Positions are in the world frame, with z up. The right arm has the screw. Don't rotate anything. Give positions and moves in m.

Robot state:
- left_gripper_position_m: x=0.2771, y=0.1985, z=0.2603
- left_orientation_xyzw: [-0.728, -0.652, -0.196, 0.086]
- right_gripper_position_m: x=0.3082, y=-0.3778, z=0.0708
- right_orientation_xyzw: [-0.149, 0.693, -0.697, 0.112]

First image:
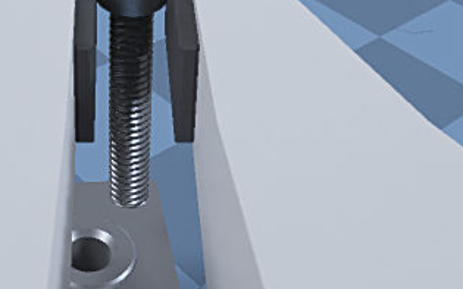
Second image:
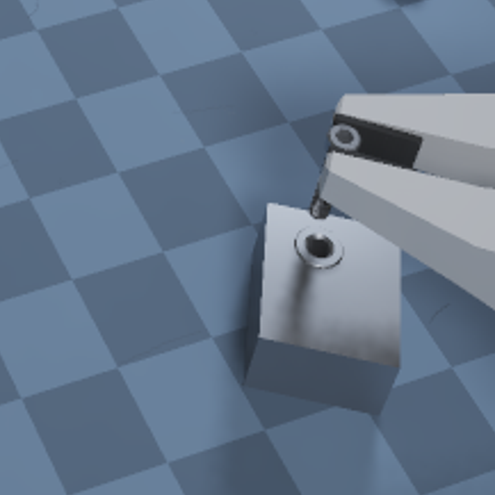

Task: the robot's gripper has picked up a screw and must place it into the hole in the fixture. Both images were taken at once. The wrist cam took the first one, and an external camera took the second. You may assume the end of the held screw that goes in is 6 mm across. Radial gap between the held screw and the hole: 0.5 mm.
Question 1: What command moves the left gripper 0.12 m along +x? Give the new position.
x=0.3971, y=0.1985, z=0.2603
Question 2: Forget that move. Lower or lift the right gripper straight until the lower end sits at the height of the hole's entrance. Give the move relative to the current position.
x=0.0000, y=0.0000, z=-0.0085
